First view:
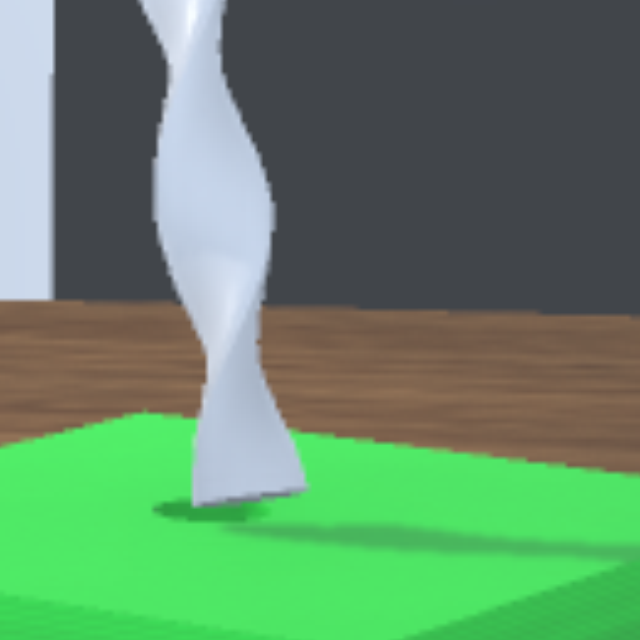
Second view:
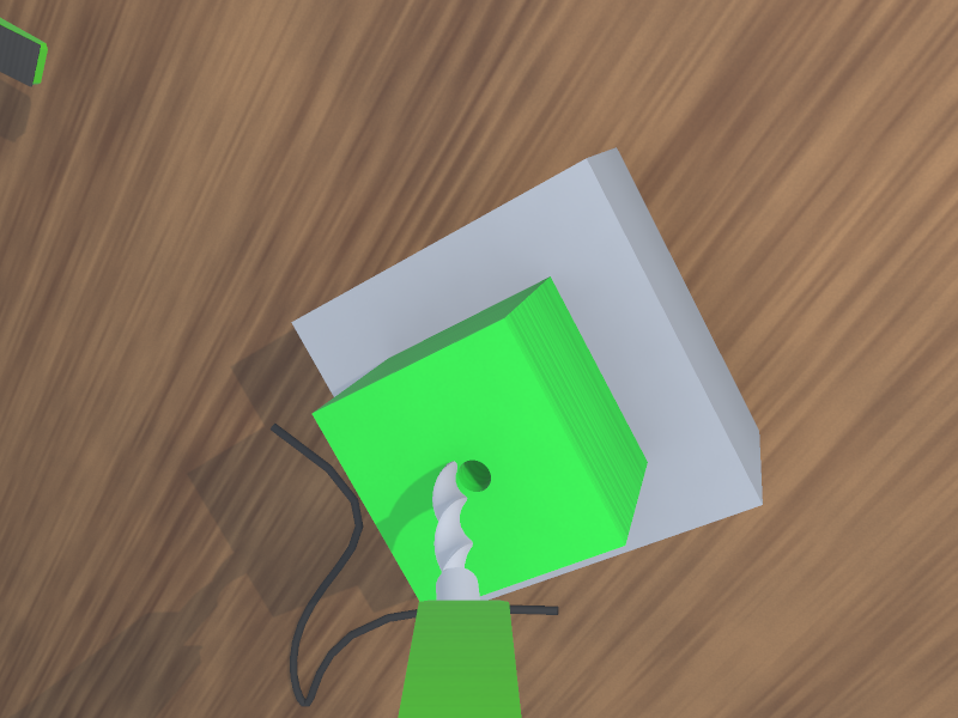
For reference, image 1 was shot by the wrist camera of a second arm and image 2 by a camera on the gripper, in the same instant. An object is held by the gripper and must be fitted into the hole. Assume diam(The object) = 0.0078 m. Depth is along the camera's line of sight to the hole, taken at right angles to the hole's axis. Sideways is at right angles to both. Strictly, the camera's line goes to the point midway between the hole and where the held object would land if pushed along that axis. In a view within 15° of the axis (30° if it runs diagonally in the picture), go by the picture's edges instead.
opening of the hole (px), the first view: [212, 510]
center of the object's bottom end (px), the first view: [250, 498]
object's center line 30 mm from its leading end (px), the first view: [193, 47]
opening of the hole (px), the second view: [474, 476]
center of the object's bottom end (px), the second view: [447, 475]
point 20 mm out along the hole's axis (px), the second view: [447, 513]
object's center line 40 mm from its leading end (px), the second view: [455, 565]
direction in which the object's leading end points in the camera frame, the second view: [-0.07, -0.30, 0.95]
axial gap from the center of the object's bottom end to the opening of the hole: 2 mm
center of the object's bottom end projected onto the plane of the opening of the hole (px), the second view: [450, 471]
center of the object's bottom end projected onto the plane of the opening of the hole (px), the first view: [250, 526]
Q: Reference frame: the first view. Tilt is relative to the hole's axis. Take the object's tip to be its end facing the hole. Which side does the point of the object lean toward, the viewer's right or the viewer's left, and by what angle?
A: The viewer's right, 8.7°
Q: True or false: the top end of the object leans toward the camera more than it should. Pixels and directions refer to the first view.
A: False
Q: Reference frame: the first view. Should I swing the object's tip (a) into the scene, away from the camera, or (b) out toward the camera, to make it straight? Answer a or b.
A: a
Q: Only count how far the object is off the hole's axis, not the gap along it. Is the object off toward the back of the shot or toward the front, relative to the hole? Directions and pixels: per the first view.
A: Toward the front
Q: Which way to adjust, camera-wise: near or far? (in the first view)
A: Far.
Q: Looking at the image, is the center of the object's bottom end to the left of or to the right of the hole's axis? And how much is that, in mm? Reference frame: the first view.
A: right, 3 mm
